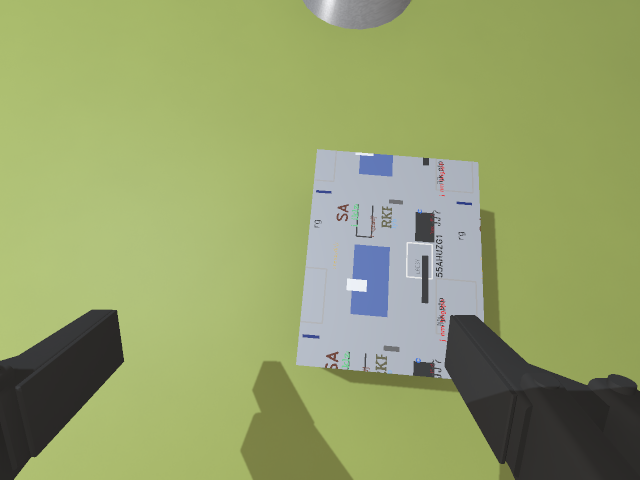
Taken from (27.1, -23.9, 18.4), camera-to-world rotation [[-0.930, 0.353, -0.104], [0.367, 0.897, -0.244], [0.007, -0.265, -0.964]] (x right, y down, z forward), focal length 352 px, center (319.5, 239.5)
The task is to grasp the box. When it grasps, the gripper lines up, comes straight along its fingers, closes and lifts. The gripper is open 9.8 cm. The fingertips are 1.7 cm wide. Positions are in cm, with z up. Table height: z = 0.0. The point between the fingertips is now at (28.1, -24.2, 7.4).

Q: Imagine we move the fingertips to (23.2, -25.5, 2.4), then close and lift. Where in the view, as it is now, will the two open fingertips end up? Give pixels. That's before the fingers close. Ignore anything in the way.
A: (276, 267) and (490, 270)

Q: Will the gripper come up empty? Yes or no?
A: No

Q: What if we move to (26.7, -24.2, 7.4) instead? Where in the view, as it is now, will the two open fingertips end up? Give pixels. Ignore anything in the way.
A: (165, 319) and (486, 324)

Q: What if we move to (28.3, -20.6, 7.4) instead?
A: (142, 464) and (498, 469)
